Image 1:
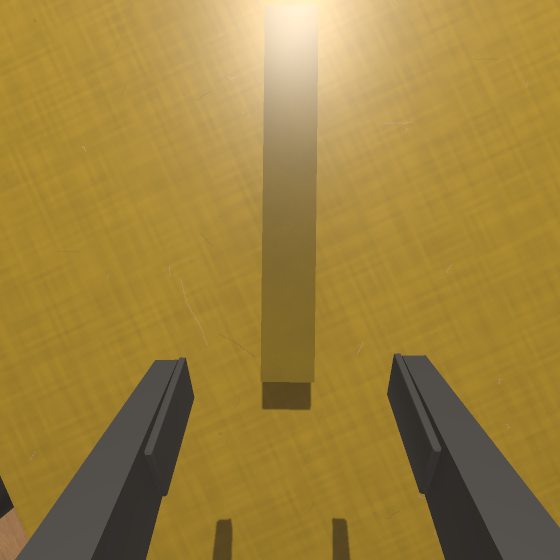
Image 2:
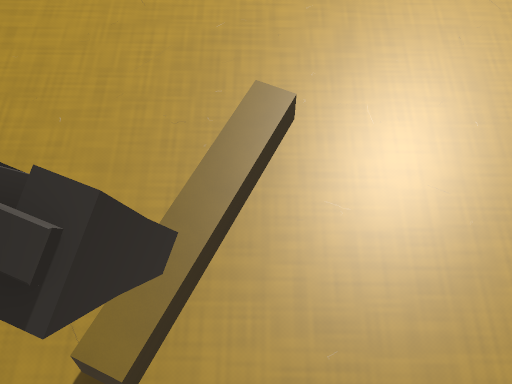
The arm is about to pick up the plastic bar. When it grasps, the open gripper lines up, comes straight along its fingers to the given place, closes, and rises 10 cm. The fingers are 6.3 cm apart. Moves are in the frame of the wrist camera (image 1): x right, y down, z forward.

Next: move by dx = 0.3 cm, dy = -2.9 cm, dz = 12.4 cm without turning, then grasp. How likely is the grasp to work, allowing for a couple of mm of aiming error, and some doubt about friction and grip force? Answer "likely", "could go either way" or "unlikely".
likely

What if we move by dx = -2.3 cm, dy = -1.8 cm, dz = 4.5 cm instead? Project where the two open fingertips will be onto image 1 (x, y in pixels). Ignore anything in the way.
(164, 309) and (304, 306)

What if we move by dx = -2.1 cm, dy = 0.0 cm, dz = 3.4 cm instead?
(160, 354) and (312, 351)

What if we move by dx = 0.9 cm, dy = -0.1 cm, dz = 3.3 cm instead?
(232, 352) and (385, 349)

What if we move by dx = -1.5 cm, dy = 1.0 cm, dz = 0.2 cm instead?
(146, 405) and (341, 402)

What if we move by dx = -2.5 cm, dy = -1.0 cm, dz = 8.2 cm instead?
(183, 318) and (297, 315)

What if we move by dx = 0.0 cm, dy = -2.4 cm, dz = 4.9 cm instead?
(218, 294) and (355, 291)

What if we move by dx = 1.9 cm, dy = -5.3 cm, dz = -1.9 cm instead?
(244, 197) and (486, 190)

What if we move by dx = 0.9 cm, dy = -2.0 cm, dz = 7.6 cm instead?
(243, 300) and (361, 297)
